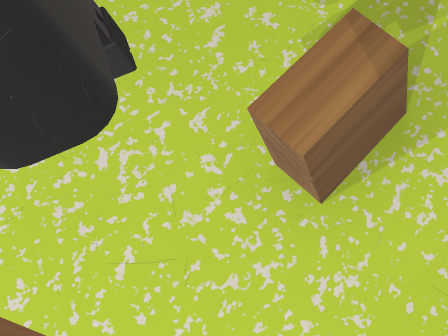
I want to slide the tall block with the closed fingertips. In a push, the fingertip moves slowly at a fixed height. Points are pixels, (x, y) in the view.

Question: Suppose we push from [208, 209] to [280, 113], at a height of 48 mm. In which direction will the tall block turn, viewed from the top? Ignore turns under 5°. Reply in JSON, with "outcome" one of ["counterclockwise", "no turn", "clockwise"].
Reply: {"outcome": "clockwise"}

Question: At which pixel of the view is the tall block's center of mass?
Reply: [336, 110]

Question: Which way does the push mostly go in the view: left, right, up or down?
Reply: up
